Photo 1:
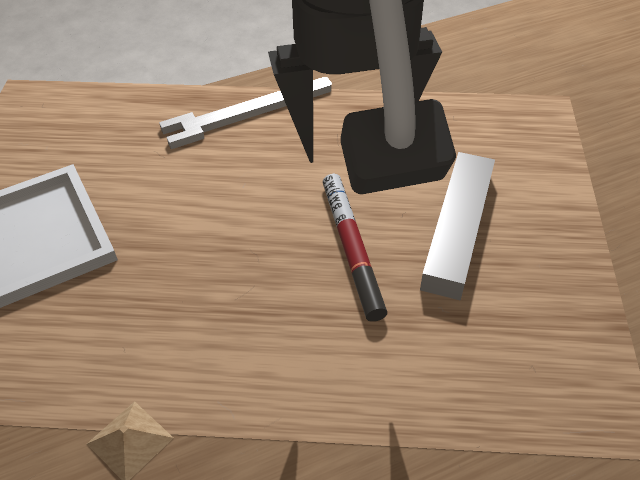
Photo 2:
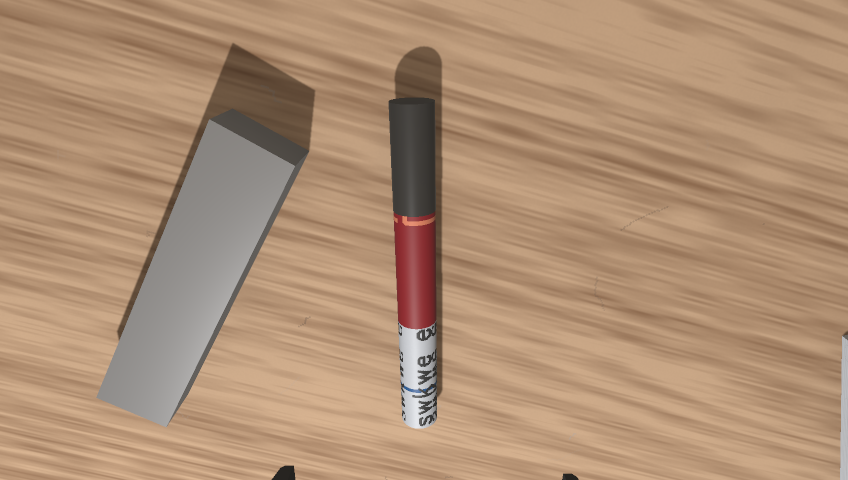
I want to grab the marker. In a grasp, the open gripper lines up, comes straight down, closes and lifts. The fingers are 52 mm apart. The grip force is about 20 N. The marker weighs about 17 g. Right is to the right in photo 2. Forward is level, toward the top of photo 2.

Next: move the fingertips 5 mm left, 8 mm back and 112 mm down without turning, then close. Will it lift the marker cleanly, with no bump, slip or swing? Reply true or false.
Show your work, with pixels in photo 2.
Open fingertips: (355, 259) and (485, 262)
Their height above the table: 6 mm
Way in: clear.
The fingers overlap it by 10 mm from their tips.
Width at the pads: 15 mm
Once gripped, the pads press on it head-on.
Weight: about 17 g
Center of mass: (416, 278), 7 mm horizontally from the middle of where it's gripped
The pads can hold that.
Answer: true

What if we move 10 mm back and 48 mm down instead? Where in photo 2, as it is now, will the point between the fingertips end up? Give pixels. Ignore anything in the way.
(432, 366)

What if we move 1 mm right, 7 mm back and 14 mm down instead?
(431, 448)

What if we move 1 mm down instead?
(427, 474)

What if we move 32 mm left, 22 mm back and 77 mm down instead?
(341, 341)
